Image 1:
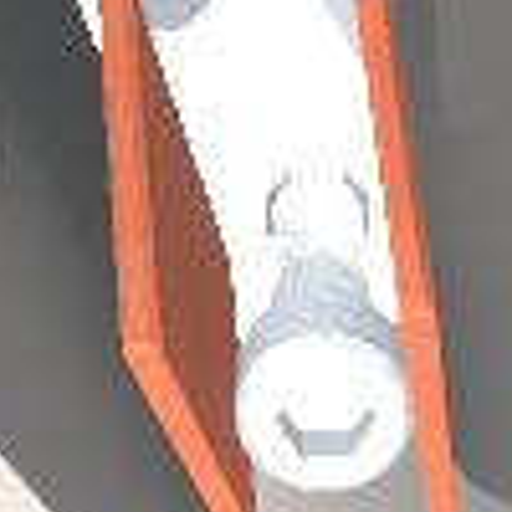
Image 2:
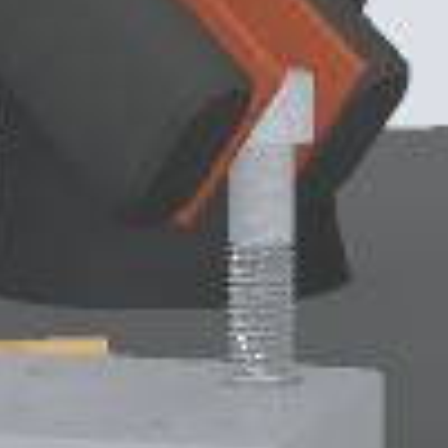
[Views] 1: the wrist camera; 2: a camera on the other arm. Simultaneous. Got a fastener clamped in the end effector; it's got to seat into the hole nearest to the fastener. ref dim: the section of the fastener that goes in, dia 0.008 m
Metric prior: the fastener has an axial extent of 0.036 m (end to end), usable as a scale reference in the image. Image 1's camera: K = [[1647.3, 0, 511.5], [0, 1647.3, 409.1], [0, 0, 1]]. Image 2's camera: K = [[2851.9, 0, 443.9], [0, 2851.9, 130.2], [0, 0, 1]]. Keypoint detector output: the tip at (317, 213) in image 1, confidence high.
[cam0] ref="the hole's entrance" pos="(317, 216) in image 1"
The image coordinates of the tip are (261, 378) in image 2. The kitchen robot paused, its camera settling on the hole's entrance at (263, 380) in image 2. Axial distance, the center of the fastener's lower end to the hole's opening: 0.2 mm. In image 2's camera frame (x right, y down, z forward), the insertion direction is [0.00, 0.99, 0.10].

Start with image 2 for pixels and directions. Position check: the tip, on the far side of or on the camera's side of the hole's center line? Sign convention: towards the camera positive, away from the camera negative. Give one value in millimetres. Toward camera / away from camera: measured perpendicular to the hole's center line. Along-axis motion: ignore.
0
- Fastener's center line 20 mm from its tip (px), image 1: (321, 315)
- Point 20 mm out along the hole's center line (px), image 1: (320, 318)
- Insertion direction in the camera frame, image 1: [-0.11, -0.50, 0.86]
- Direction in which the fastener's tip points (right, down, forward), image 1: [-0.12, -0.50, 0.86]
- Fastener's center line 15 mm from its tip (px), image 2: (261, 251)
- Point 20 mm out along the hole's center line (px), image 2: (262, 210)
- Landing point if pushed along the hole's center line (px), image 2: (261, 380)
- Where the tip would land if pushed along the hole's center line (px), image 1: (317, 212)
